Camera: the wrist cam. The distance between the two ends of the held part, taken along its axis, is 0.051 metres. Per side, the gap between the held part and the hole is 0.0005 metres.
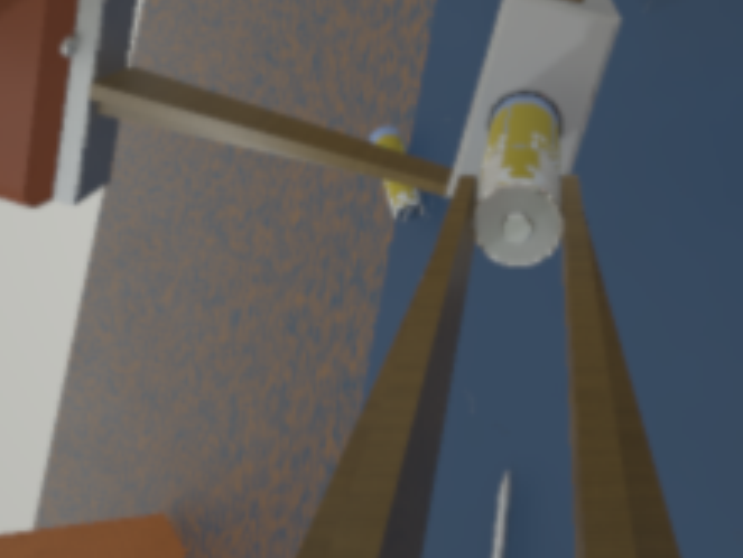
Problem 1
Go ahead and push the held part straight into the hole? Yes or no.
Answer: Yes. It's lined up and straight, so push it straight in.
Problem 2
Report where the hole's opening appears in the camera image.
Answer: (524, 126)
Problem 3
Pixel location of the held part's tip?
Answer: (524, 126)
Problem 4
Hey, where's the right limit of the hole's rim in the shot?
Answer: (560, 129)
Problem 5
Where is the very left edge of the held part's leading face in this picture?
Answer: (491, 123)
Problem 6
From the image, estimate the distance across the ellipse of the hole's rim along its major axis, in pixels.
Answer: 71
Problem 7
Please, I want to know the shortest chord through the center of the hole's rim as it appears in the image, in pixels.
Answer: 67
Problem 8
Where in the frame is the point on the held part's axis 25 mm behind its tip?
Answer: (521, 168)
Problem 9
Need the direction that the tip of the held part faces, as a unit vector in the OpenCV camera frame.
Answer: [0.06, -0.28, 0.96]
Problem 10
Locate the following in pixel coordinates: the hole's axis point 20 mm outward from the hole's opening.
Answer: (522, 158)
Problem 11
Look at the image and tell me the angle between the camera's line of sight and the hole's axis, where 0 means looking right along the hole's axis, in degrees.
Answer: 18.1
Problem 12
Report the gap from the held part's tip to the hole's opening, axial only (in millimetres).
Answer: 0.2
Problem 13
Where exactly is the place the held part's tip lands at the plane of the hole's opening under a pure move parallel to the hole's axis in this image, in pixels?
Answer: (524, 126)
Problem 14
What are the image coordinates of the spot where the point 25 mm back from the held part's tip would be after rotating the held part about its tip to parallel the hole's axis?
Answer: (521, 168)
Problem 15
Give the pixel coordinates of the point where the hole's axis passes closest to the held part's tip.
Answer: (524, 126)
